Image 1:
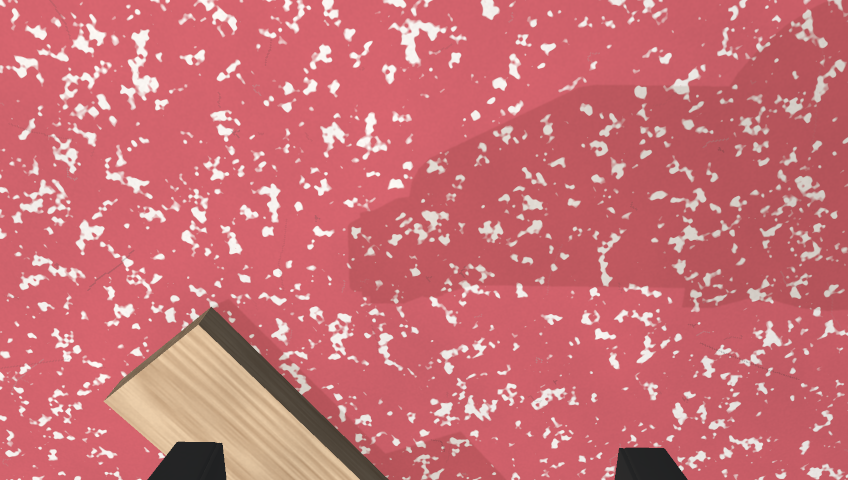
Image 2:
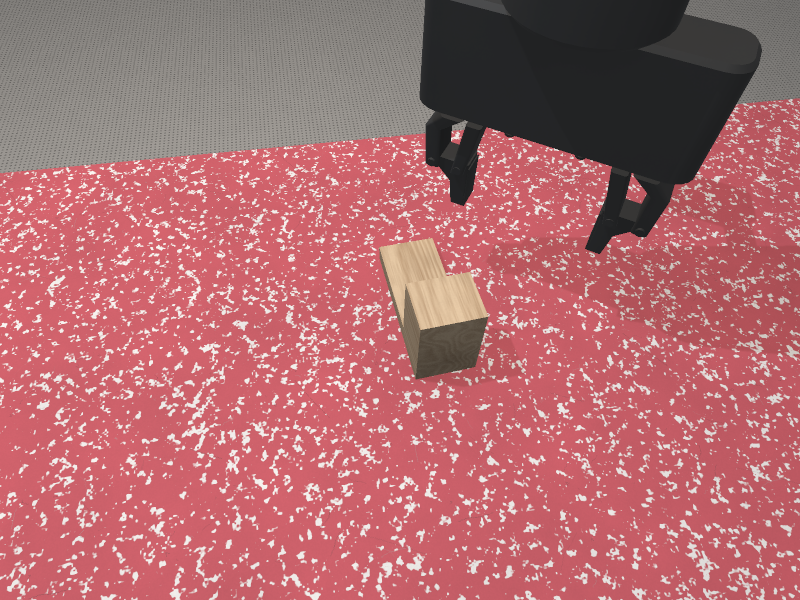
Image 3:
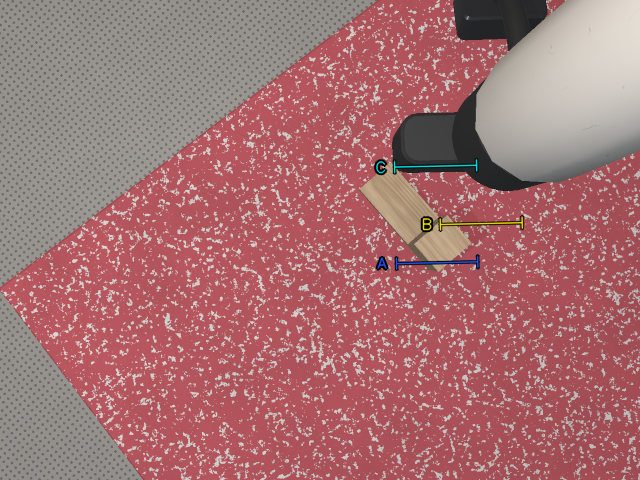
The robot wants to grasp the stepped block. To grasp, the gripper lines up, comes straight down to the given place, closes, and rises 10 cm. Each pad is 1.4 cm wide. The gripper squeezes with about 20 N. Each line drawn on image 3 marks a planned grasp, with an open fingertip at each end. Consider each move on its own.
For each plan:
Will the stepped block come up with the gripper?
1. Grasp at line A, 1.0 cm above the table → No.
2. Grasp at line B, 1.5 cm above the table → No.
